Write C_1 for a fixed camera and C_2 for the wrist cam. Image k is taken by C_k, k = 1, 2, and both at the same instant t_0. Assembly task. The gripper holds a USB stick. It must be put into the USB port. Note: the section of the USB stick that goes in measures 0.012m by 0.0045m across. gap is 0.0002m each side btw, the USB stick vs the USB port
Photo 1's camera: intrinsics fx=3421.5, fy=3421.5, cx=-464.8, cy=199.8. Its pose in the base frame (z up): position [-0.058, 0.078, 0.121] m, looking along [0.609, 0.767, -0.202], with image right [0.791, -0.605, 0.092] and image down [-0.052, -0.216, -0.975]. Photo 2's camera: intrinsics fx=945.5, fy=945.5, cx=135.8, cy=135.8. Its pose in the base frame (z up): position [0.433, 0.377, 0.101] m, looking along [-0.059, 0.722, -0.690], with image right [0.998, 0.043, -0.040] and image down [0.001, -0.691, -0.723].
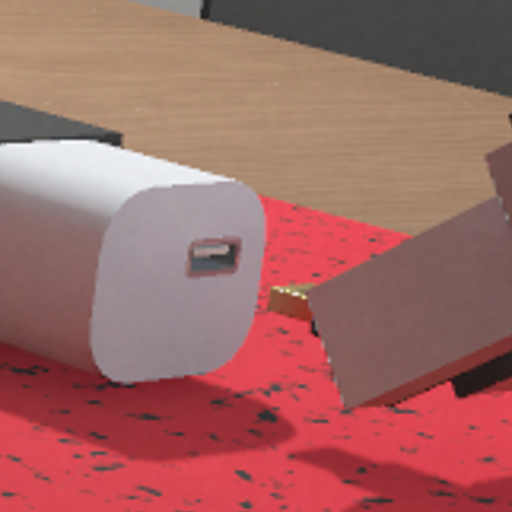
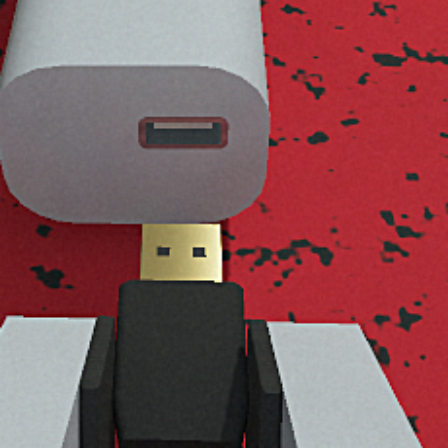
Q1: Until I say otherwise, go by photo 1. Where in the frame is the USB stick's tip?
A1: (289, 296)

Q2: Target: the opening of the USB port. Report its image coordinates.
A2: (213, 257)

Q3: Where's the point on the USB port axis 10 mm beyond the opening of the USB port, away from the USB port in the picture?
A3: (254, 269)

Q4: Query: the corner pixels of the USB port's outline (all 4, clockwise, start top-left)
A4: (192, 246), (237, 242), (234, 268), (189, 272)

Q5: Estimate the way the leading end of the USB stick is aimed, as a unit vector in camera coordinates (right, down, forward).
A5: [-0.61, -0.21, 0.77]

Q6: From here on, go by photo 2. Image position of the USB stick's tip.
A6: (181, 232)

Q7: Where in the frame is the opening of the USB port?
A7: (183, 133)

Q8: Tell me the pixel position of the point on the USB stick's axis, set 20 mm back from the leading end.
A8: (180, 342)

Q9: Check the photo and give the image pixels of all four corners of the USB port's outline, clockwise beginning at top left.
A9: (144, 122), (221, 122), (220, 144), (145, 144)

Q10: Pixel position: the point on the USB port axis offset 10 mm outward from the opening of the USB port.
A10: (182, 177)

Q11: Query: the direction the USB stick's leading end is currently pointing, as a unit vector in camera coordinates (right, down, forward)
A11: [0.04, -0.68, 0.73]

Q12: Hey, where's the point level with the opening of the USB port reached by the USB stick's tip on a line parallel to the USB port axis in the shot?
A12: (182, 146)

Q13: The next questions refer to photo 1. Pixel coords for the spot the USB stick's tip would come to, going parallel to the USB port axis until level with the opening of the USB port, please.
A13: (211, 272)

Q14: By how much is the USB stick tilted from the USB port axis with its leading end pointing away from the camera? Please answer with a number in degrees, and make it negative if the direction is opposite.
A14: 0

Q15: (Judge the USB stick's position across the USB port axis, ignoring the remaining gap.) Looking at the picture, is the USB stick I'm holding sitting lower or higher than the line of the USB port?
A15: lower

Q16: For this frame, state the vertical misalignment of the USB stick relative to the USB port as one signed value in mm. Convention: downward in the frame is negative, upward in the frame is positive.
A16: -2.9 mm

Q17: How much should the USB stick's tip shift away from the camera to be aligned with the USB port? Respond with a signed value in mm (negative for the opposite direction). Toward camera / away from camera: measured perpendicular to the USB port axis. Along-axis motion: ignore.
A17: -0.6

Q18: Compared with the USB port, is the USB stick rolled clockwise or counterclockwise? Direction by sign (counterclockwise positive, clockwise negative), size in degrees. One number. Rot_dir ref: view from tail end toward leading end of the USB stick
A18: -1
